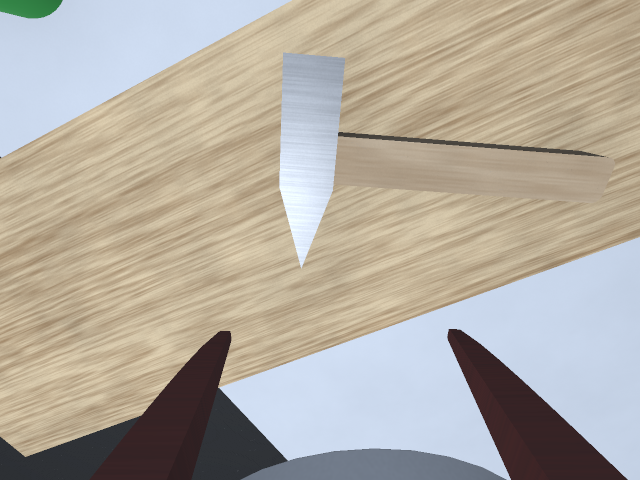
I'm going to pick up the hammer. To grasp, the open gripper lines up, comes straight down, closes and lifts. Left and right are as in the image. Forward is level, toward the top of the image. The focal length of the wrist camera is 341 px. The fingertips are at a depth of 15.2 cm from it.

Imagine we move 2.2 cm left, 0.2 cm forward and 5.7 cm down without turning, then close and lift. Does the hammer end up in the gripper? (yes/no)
no

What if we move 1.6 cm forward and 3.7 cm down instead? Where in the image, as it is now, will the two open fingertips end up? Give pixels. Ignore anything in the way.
[244, 263] and [427, 262]

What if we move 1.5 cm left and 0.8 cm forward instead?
[195, 321] and [417, 319]
